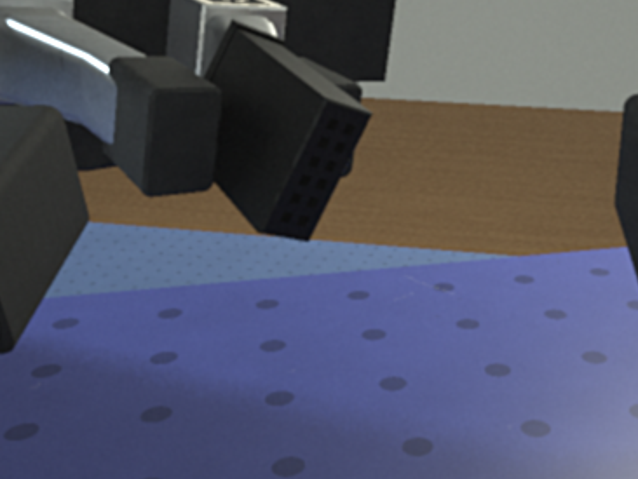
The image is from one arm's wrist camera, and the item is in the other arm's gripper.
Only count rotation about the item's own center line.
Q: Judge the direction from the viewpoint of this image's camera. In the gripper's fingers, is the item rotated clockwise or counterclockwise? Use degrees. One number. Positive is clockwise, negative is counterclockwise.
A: 18
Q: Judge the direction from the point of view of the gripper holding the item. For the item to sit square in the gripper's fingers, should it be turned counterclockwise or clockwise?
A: Clockwise
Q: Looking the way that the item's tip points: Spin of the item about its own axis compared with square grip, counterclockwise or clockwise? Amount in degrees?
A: 18° counterclockwise
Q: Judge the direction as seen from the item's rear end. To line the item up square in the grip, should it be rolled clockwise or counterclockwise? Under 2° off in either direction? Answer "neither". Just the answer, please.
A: Clockwise
